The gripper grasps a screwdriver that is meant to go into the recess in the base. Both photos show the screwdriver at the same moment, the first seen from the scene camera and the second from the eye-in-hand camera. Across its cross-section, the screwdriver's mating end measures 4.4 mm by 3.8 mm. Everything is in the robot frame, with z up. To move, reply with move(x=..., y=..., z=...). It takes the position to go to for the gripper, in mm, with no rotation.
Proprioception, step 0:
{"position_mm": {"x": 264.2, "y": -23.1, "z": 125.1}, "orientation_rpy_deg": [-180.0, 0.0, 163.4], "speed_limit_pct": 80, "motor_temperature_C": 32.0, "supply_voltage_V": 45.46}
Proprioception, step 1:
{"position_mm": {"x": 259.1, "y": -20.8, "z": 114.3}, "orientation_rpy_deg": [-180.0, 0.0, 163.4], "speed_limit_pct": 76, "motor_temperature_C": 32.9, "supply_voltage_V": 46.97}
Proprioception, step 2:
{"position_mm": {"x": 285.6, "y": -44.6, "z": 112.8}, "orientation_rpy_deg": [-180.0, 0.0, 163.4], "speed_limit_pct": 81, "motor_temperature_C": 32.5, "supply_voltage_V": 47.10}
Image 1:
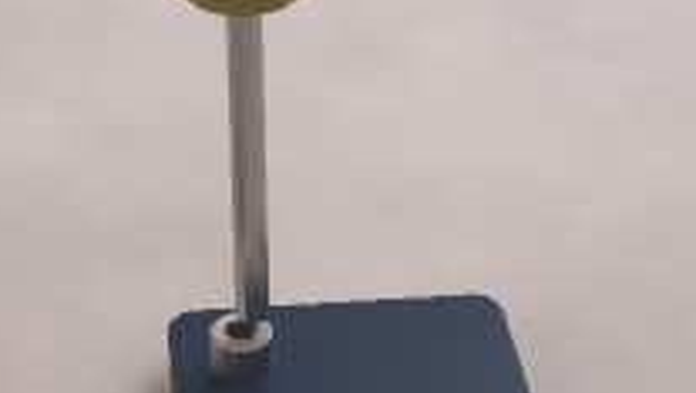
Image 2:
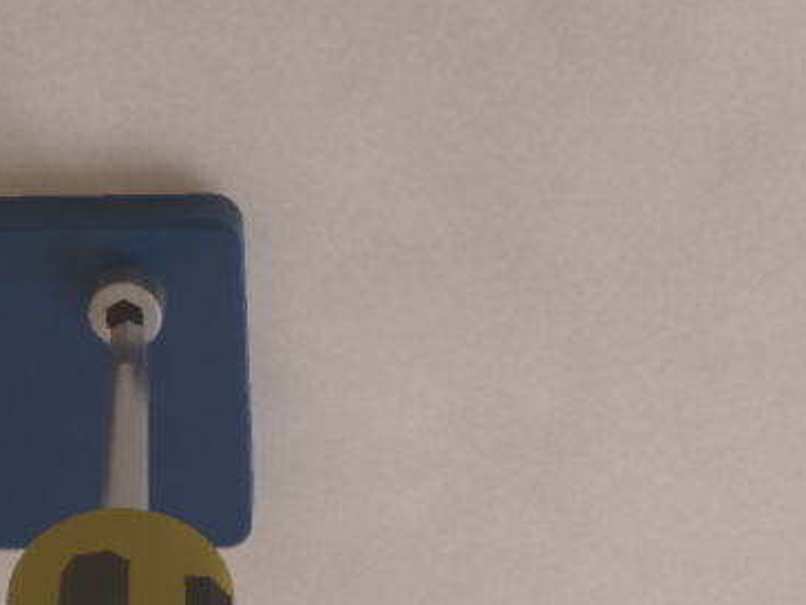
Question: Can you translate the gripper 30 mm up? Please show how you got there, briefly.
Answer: Now at {"x": 285.6, "y": -44.6, "z": 112.8}
Move by {"x": 0.0, "y": 0.0, "z": 30.0}
x: 285.6 + 0.0 = 285.6
y: -44.6 + 0.0 = -44.6
z: 112.8 + 30.0 = 142.8
So: move(x=285.6, y=-44.6, z=142.8)
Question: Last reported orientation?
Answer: [-180.0, 0.0, 163.4]
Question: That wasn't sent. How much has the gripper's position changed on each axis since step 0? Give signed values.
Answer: {"x": 21.4, "y": -21.5, "z": -12.3}
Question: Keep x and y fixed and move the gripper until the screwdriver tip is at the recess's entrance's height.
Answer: move(x=285.6, y=-44.6, z=111.3)
